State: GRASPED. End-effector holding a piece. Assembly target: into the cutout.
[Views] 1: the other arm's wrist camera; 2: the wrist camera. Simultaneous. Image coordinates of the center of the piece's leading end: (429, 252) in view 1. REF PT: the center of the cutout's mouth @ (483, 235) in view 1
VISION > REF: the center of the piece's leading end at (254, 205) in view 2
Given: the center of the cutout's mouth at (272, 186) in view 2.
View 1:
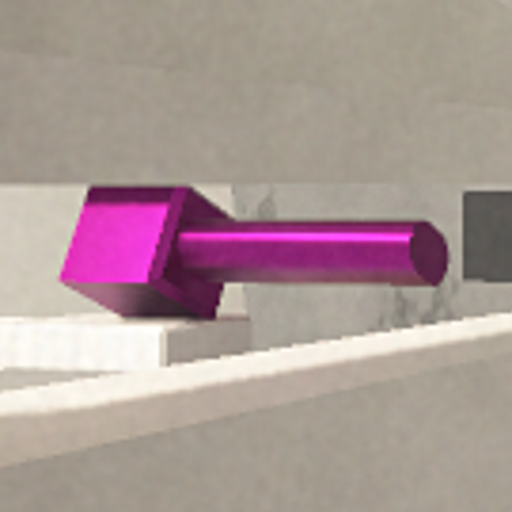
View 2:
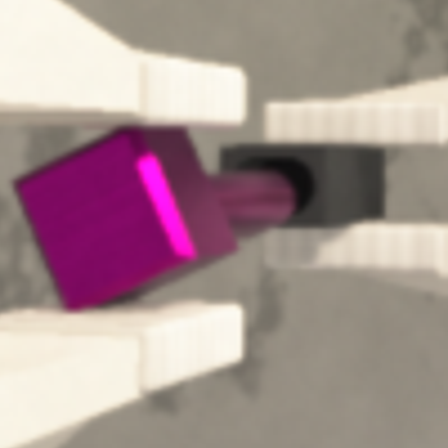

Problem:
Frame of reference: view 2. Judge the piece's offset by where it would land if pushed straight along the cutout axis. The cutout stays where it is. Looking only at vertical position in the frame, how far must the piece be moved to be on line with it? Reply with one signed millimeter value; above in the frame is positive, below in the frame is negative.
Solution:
+2.0 mm
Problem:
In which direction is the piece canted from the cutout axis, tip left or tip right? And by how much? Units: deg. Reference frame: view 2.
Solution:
Right, 5°
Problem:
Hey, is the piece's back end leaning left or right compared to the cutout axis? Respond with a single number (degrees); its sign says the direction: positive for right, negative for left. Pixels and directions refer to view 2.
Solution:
-5
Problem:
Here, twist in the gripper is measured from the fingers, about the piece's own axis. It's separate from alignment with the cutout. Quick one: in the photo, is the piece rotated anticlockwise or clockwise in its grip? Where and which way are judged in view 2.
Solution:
It's rotated anticlockwise in its grip.
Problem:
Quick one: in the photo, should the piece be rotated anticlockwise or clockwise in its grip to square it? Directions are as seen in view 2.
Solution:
It should be rotated clockwise in its grip.
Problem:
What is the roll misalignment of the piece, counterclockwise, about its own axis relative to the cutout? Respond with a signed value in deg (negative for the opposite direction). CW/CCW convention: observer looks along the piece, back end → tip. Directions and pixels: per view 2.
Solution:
24
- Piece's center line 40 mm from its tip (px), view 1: (123, 250)
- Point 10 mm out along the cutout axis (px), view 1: (397, 234)
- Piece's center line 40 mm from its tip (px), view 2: (109, 218)
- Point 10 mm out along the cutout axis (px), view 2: (251, 187)
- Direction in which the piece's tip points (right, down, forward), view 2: [0.33, 0.01, 0.94]
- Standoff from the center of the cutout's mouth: 6.5 mm
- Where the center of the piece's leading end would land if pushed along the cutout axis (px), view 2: (267, 204)
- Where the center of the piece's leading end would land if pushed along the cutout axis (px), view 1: (484, 253)
